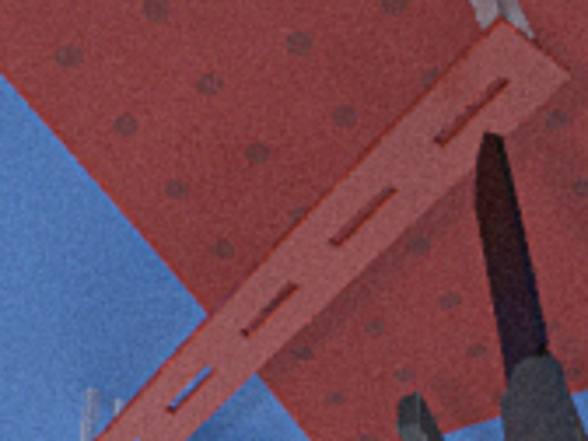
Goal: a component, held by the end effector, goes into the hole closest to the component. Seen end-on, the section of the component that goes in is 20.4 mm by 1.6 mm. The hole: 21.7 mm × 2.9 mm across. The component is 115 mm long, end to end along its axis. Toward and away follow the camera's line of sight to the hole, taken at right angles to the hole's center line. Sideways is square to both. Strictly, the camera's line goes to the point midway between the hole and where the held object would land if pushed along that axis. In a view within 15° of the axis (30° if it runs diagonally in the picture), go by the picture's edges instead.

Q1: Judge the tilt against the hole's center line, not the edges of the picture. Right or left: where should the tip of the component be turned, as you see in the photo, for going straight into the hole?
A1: left

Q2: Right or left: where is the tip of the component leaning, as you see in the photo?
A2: right

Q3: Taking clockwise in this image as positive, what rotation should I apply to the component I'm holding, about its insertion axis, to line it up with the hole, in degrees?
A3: +33°

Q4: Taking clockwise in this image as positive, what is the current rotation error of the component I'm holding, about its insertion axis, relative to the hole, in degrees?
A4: -33°

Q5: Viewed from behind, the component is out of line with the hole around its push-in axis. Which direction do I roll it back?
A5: Clockwise

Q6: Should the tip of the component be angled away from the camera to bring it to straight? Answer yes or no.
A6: yes

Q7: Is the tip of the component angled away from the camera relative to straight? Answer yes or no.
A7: no
